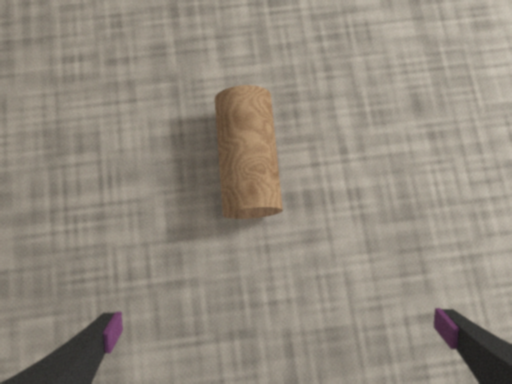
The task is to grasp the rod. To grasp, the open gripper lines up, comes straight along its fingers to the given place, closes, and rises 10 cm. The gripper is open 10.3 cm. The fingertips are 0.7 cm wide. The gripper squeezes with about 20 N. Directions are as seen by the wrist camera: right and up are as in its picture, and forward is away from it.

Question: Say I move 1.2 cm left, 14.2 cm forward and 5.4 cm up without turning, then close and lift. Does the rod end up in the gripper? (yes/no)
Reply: yes

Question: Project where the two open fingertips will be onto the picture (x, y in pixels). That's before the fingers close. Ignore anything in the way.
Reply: (168, 173) and (328, 173)
